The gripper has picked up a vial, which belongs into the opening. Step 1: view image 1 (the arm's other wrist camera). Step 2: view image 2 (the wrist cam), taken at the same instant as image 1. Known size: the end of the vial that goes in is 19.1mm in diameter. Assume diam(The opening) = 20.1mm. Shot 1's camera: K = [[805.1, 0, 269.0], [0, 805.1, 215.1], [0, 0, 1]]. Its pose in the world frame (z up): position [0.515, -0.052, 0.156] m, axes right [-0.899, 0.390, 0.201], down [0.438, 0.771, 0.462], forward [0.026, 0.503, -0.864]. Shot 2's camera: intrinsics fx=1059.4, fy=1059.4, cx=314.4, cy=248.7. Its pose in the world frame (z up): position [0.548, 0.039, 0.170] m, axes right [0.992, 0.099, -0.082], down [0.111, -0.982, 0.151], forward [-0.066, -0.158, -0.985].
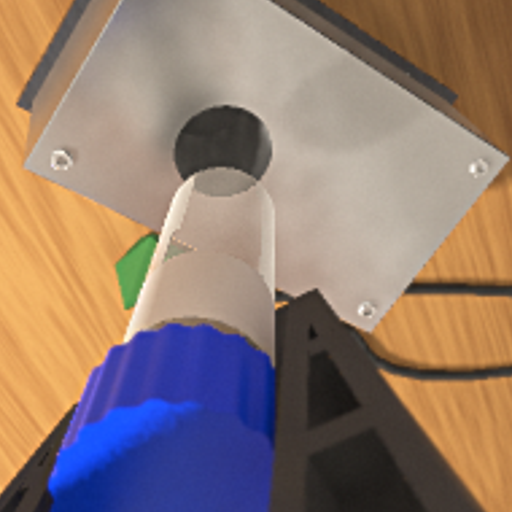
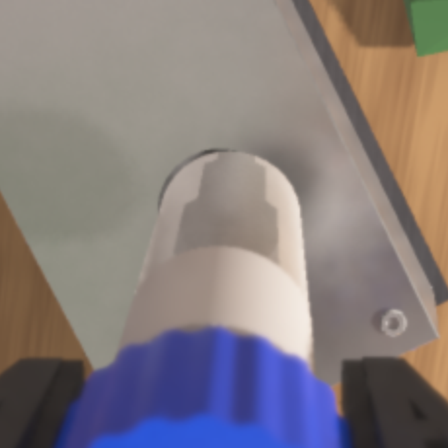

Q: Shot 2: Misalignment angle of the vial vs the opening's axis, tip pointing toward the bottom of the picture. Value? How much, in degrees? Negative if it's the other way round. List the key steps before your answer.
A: Tip at (230, 216)
50 mm back along its center line: (213, 388)
If it were straight, that would be at (142, 282)
The difference has a component of 108.5 px toward the bottom of the picture
At about 10.6 px/mm, that's 108.5 / 10.6 = 10.2 mm
Its tail end leans asin(10.2 / 50) = 12° that way, so its tip points toward the top of the picture
Answer: -12

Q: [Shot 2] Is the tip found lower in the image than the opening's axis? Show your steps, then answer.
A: Tip at (230, 216), opening at (220, 213)
Gap along the axis ≈ 19.3 mm
Pushed straight in, it lands at (250, 201)
Its miss has a component of 11.9 px toward the top of the picture
Scale that way ≈ 6.39 px/mm
Offset = 11.9 / 6.39 = 1.9 mm
Answer: no

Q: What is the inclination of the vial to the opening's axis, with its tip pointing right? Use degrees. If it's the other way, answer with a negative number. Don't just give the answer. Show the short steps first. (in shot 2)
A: Tip at (230, 216)
50 mm back along its center line: (213, 388)
If it were straight, that would be at (142, 282)
The difference has a component of 65.8 px right
At about 10.71 px/mm, that's 65.8 / 10.71 = 6.1 mm
Its tail end leans asin(6.1 / 50) = 7° that way, so its tip points left
Answer: -7
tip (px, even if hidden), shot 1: (223, 215)
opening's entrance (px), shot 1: (223, 152)
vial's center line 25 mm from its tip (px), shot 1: (213, 274)
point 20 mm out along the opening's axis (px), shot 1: (240, 196)
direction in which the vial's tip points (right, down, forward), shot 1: [0.01, -0.36, 0.93]
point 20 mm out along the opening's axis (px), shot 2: (196, 230)
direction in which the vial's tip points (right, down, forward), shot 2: [-0.04, -0.35, 0.94]
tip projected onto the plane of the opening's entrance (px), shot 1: (208, 171)
